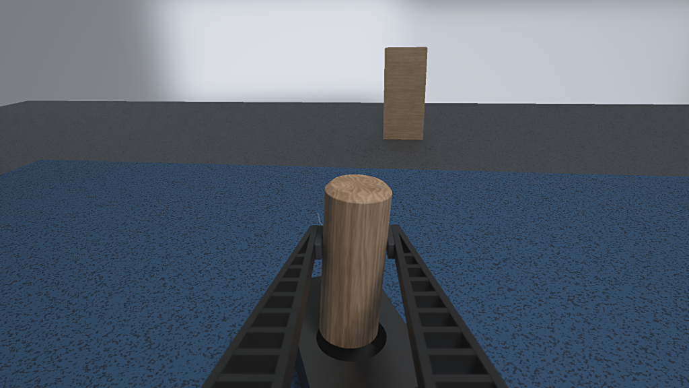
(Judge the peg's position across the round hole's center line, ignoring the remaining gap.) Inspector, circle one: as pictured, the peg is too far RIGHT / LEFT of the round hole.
Left
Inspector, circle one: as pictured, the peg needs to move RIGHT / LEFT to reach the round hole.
Right
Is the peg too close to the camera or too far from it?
Too far
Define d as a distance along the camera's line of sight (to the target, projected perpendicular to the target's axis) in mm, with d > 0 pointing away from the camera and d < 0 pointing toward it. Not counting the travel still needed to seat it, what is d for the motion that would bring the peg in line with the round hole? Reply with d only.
-1.5
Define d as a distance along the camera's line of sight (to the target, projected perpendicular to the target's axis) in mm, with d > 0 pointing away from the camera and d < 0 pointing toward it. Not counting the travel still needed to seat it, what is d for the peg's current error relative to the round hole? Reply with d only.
1.5
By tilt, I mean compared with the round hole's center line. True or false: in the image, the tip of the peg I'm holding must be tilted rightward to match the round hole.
True
